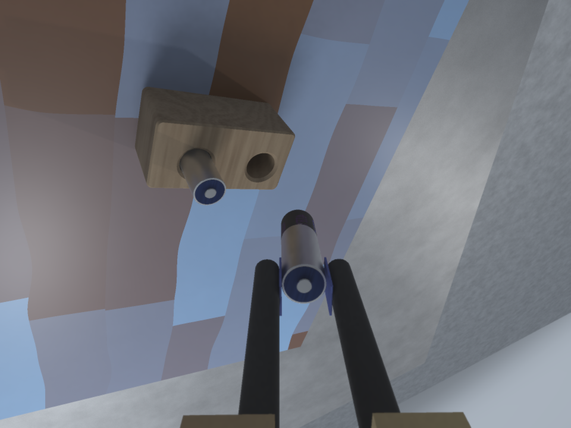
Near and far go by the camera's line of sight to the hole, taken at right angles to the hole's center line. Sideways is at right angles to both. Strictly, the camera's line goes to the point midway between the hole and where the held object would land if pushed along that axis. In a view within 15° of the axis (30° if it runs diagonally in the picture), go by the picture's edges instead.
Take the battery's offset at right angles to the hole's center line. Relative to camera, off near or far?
Far
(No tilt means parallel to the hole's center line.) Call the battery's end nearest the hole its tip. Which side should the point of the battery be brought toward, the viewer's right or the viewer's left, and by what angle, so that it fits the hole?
The viewer's left, 10°
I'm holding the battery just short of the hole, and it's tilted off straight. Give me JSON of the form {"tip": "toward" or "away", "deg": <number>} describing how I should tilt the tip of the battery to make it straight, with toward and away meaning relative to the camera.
{"tip": "toward", "deg": 31}
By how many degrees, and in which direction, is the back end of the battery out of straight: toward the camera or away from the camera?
31°, toward the camera
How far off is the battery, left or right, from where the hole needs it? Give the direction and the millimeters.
1.1 mm left
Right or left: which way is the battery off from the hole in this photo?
It's off to the left.
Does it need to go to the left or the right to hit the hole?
right
